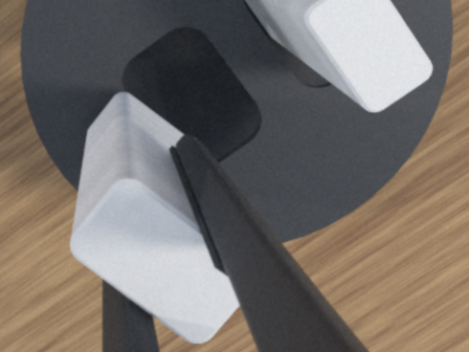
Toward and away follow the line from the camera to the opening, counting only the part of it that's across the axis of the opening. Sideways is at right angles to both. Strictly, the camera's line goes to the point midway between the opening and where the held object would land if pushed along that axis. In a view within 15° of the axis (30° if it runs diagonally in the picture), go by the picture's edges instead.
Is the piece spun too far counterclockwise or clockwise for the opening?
Counterclockwise

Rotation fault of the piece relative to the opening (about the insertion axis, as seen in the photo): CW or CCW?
CCW

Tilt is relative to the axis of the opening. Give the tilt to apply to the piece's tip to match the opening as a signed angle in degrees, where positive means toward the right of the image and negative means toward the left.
-2°

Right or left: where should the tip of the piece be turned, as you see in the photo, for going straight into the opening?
left

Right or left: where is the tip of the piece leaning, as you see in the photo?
right

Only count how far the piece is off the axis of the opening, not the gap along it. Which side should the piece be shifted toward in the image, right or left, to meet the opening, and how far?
Right, 13 mm

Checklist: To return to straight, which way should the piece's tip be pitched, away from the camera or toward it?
The tip should be pitched 7° toward the camera.

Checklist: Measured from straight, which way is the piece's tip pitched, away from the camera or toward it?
The tip is pitched 7° away from the camera.

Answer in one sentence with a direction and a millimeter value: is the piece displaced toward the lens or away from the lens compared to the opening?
It is displaced 4 mm away from the lens.

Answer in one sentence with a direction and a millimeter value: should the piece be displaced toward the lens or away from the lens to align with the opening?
It should be displaced 4 mm toward the lens.

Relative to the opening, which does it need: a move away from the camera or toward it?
toward
